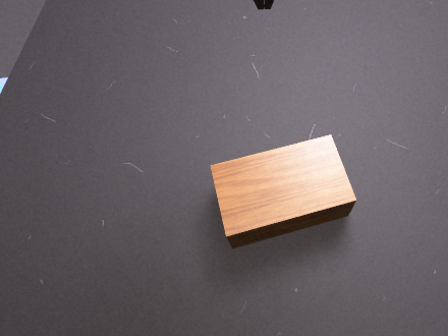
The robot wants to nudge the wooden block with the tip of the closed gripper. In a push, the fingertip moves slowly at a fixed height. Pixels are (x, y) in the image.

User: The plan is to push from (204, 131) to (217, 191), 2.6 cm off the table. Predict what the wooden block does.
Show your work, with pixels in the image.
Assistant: In the image, it goes mostly down.
The center of mass is at (281, 191).
The push's line passes left of the center of mass.
Pushing down, left of the center of mass, turns it counterclockwise.
Answer: It slides, and turns counterclockwise by about 20° (seen from above).
